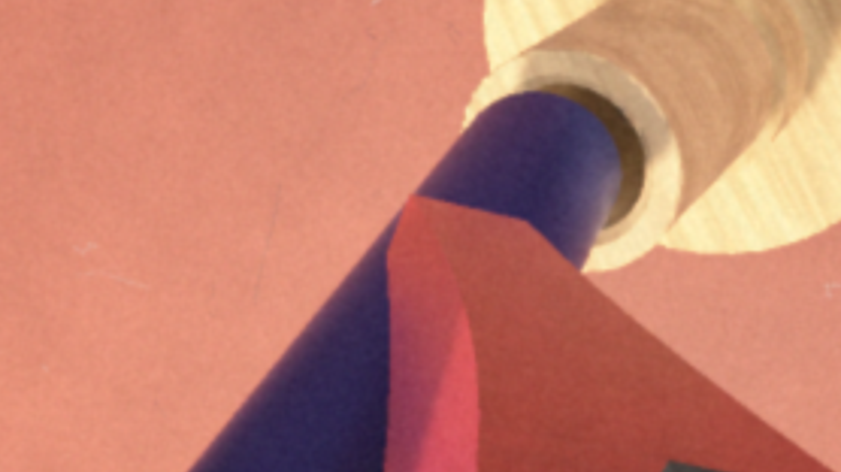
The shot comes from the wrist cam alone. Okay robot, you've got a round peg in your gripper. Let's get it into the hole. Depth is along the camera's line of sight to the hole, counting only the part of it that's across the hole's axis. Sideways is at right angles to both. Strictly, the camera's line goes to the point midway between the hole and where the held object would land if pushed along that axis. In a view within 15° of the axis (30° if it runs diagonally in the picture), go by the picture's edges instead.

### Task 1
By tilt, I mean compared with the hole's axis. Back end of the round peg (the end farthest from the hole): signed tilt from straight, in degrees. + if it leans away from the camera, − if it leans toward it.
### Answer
-6°
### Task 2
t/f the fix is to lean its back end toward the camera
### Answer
false
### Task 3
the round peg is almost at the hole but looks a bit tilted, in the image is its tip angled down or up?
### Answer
its tip is angled up.
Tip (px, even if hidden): (541, 163)
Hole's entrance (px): (564, 163)
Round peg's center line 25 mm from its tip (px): (487, 248)
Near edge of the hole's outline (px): (621, 119)
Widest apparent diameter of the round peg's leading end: 139 px
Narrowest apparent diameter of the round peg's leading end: 122 px
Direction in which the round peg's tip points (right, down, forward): [0.39, -0.39, 0.83]
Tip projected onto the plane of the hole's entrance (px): (562, 147)
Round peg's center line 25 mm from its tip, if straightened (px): (449, 233)
